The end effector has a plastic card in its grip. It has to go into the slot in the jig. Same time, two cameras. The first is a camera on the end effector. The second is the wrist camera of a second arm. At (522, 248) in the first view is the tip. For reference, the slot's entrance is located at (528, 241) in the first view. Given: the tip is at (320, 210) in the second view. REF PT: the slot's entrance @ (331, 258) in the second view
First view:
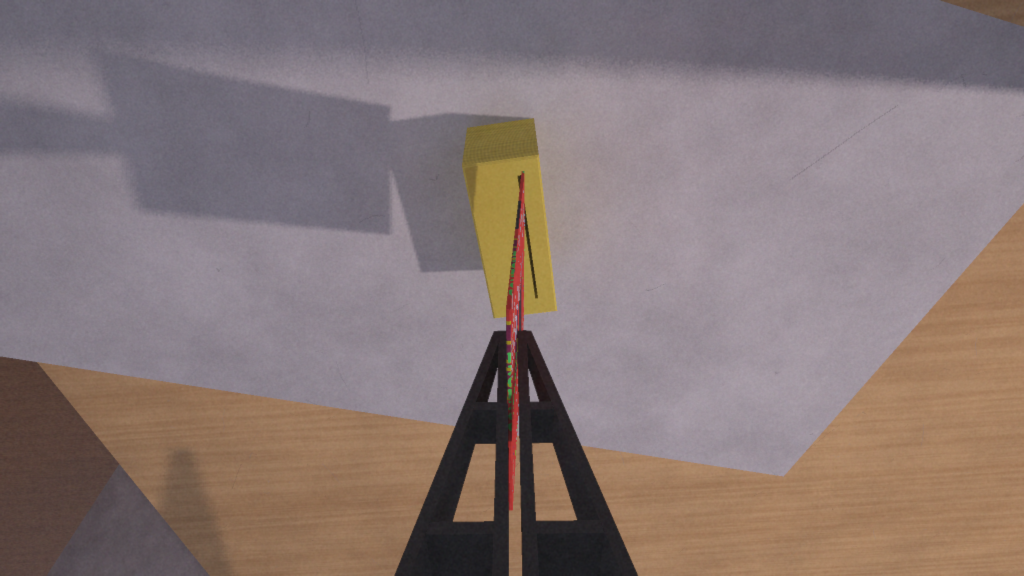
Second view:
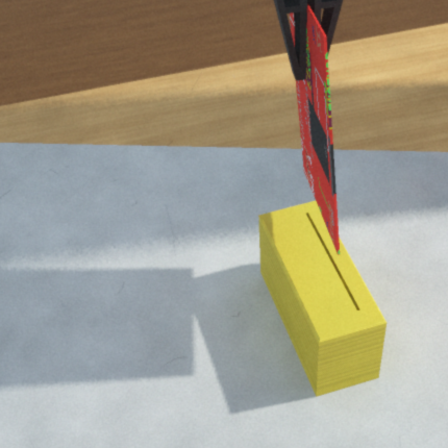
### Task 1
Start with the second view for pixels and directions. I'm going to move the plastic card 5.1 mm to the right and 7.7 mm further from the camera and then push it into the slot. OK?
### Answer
No. That move goes the wrong way. Swing the plastic card's rear end 6 degrees to the right and 6 degrees nearer to the camera, pivoting on its tip. Roll it 7 degrees anticlockwise, as seen from its rear end. Shift the plastic card 5.1 mm to the right and 7.7 mm nearer to the camera. Then push it straight in.
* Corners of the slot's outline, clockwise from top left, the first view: (517, 178), (521, 177), (537, 296), (534, 296)
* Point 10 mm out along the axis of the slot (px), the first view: (529, 256)
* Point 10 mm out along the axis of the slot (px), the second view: (332, 241)
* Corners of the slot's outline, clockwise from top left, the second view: (306, 214), (309, 214), (359, 307), (356, 308)
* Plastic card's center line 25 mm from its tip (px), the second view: (316, 157)
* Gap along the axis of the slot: 18.9 mm
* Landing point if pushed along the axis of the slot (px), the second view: (319, 243)
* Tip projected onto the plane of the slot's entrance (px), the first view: (521, 221)
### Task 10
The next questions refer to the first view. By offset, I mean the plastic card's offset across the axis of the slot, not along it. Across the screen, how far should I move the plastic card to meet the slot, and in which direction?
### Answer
2.1 mm to the right
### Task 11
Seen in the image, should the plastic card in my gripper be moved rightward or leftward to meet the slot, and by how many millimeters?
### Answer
Rightward, 2.1 mm
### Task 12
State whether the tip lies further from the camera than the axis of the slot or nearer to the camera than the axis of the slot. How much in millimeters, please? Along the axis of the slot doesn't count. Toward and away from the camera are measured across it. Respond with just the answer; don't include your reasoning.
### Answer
9.0 mm nearer
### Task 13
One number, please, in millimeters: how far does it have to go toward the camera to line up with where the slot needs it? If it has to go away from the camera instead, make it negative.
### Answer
-9.0 mm
